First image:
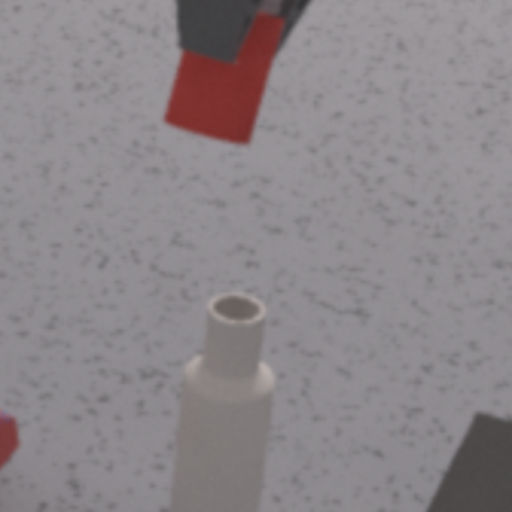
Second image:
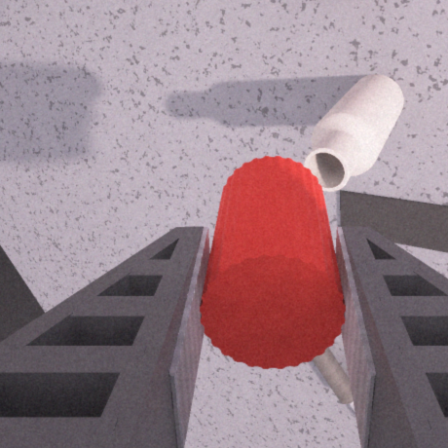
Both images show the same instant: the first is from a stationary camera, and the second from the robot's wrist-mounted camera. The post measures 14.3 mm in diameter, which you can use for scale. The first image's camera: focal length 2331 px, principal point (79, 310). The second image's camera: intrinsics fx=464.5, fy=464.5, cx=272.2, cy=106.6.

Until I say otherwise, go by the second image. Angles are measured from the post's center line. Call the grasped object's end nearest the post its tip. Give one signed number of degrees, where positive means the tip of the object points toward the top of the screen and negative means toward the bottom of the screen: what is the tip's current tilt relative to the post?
1.6
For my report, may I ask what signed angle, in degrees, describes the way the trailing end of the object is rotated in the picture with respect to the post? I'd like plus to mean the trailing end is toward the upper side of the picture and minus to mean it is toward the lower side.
-1.6°
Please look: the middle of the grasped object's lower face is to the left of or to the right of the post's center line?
right
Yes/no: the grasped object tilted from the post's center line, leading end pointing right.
no
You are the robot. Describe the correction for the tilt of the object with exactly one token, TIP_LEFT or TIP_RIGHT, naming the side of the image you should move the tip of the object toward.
TIP_RIGHT
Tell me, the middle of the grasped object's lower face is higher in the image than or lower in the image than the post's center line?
higher
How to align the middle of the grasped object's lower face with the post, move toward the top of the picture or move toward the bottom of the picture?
down
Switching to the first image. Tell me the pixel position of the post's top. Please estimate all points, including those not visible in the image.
(236, 308)
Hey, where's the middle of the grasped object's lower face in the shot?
(206, 132)
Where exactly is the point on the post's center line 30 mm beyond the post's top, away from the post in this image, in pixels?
(248, 201)
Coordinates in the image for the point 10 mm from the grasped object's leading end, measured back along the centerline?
(217, 92)
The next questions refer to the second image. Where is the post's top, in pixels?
(325, 170)
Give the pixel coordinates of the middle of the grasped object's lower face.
(272, 201)
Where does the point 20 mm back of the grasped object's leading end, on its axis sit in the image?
(272, 266)
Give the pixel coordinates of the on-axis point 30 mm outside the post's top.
(289, 221)
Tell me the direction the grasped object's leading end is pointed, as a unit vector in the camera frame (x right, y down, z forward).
[0.00, -0.35, 0.94]
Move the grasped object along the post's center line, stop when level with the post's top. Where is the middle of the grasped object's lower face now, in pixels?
(333, 130)
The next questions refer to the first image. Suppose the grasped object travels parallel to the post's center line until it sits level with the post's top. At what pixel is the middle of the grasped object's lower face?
(190, 290)
